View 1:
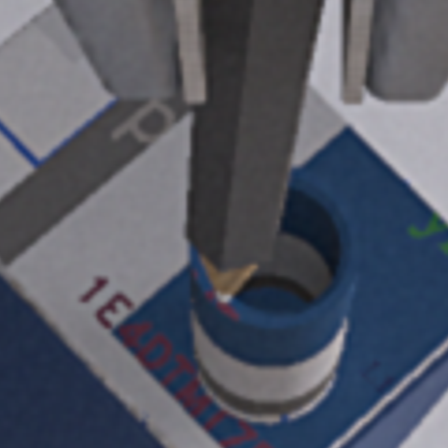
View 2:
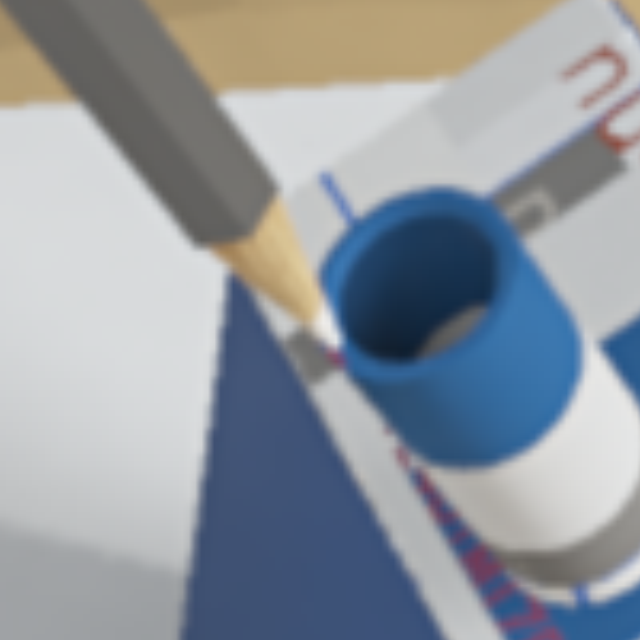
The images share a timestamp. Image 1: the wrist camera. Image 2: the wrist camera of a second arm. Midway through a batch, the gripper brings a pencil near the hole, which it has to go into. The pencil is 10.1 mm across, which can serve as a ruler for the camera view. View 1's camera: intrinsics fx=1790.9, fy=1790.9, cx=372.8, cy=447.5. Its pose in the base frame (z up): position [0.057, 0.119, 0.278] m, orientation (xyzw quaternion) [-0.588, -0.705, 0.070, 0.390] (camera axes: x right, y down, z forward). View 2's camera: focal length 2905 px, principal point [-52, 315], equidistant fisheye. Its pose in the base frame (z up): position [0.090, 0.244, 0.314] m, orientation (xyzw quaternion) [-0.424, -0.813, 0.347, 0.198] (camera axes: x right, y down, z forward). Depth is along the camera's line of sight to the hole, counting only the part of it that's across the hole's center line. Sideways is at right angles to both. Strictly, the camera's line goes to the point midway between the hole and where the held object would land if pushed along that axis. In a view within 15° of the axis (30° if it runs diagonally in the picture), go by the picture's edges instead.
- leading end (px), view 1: [223, 298]
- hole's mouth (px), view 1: [274, 245]
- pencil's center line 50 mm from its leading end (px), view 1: [247, 122]
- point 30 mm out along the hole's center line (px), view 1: [282, 143]
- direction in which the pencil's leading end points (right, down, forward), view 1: [-0.12, 0.23, 0.97]
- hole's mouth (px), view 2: [412, 281]
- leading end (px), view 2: [333, 342]
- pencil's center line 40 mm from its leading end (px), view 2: [141, 89]
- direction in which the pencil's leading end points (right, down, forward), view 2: [0.47, 0.50, 0.72]
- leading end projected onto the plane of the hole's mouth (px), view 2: [334, 343]
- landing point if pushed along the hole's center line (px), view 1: [223, 299]
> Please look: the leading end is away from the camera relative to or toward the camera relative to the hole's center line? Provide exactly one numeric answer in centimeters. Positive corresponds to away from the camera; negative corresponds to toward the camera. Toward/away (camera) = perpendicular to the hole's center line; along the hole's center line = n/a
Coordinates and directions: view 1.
-0.68
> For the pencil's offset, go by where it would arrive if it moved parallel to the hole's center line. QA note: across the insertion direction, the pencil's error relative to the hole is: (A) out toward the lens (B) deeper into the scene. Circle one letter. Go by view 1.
A
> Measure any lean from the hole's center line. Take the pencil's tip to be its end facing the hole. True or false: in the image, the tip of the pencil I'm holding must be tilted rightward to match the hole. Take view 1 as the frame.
True
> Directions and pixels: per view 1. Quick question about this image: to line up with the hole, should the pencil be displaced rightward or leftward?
It should be displaced rightward.
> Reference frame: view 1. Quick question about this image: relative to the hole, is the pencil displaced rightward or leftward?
It's displaced leftward.
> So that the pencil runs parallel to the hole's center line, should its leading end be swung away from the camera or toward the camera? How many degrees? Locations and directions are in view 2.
toward, 2°
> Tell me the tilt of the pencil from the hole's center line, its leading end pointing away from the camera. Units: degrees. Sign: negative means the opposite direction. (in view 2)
2
